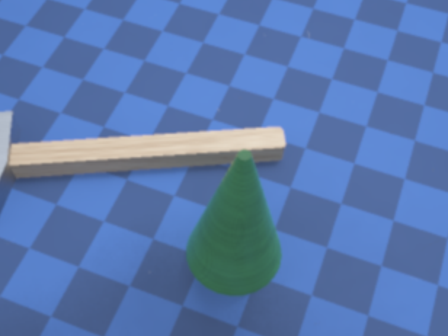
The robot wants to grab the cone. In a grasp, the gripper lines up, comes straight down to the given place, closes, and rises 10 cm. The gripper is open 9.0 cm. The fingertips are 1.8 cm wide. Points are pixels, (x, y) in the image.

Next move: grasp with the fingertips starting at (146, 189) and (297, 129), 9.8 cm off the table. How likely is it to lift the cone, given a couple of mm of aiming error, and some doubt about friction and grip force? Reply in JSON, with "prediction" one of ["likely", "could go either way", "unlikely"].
{"prediction": "could go either way"}
